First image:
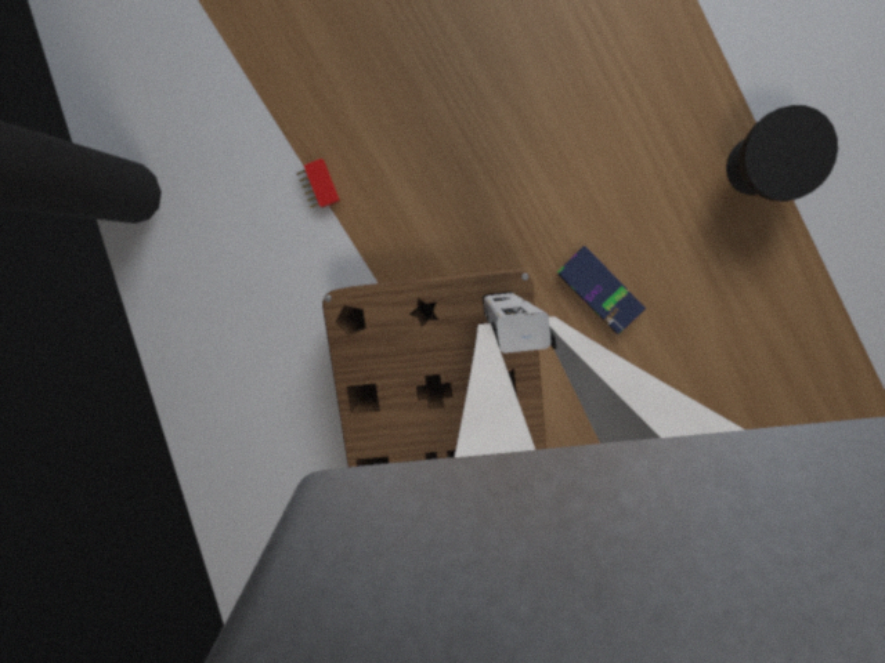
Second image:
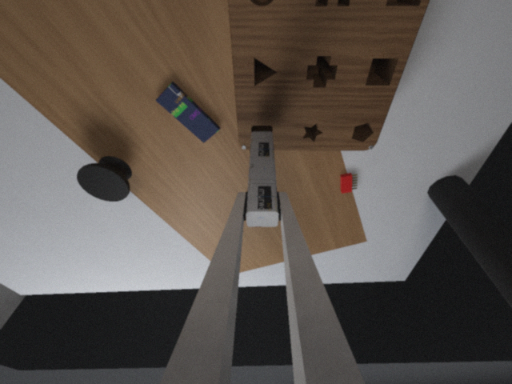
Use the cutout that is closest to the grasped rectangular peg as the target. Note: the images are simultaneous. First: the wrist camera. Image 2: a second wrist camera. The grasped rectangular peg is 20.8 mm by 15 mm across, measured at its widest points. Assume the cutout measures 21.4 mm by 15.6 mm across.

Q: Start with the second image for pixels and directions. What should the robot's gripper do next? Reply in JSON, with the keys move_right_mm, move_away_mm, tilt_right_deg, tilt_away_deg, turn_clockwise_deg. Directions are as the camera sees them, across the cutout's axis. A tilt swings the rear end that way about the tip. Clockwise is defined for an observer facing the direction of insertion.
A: {"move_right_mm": 0.0, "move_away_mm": 0.0, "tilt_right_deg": 0, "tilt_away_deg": 0, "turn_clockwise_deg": 0}

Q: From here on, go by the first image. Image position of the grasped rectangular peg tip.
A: [500, 306]

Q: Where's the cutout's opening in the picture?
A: [498, 304]

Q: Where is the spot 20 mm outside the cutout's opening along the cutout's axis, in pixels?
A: [501, 307]

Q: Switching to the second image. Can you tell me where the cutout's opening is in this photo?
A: [261, 132]

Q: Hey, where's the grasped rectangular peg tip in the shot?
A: [261, 138]

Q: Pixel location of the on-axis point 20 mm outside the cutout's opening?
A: [261, 143]

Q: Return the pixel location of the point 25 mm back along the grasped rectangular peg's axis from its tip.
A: [262, 152]

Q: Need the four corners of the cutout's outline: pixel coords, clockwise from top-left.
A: [251, 125], [272, 125], [272, 139], [251, 139]

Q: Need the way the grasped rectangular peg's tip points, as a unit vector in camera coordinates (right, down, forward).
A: [0.00, -0.67, 0.74]

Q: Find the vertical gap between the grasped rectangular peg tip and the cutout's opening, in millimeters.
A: 11.5

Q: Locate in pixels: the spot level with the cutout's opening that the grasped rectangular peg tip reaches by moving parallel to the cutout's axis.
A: [261, 132]

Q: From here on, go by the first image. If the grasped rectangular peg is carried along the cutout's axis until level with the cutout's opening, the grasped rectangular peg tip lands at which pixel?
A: [498, 304]

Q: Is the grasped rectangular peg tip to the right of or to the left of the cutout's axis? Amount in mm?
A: 0.0 mm
